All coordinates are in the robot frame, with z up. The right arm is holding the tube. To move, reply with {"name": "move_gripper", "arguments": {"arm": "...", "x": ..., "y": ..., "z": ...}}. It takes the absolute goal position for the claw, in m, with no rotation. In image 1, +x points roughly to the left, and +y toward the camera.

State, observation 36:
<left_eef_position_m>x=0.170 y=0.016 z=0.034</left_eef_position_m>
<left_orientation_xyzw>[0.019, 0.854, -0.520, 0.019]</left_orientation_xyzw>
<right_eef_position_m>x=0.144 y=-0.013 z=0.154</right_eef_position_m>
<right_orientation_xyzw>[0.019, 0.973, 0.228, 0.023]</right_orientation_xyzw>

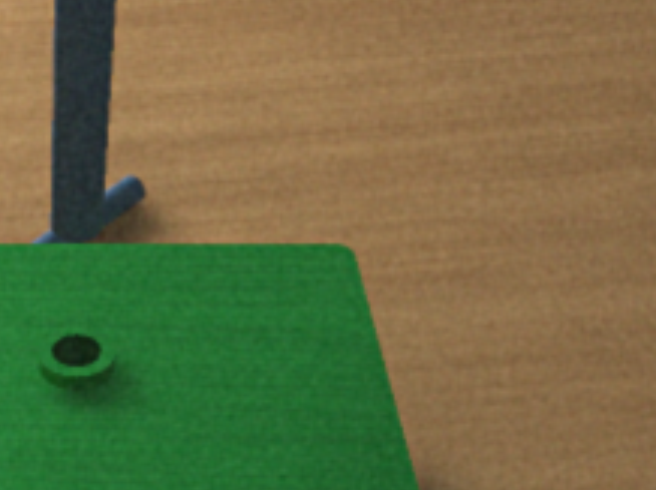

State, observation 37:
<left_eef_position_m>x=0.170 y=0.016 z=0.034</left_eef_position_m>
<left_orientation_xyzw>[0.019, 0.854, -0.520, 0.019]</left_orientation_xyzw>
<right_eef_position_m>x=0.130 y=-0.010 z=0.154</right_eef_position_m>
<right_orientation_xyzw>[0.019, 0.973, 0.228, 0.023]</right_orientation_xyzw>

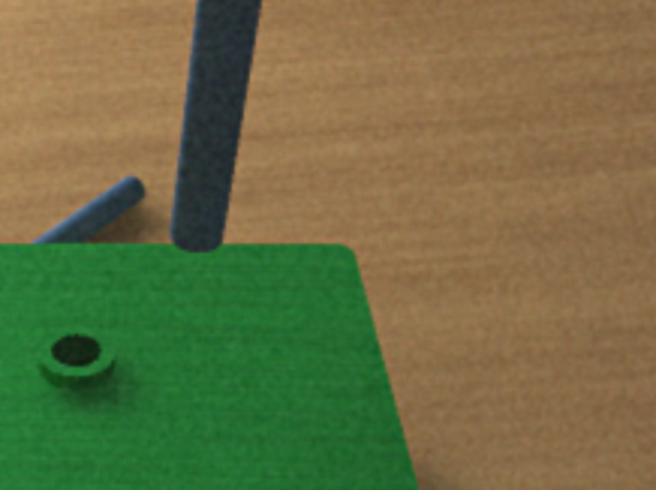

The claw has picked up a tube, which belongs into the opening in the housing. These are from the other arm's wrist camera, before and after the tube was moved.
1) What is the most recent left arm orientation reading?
[0.019, 0.854, -0.520, 0.019]

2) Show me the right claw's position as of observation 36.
x=0.144 y=-0.013 z=0.154

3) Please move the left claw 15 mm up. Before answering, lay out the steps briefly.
Now at x=0.170 y=0.016 z=0.034
Move by x=0.000 y=0.000 z=0.015
x: 0.170 + 0.000 = 0.170
y: 0.016 + 0.000 = 0.016
z: 0.034 + 0.015 = 0.049
Final answer: {"name": "move_gripper", "arguments": {"arm": "left", "x": 0.170, "y": 0.016, "z": 0.049}}
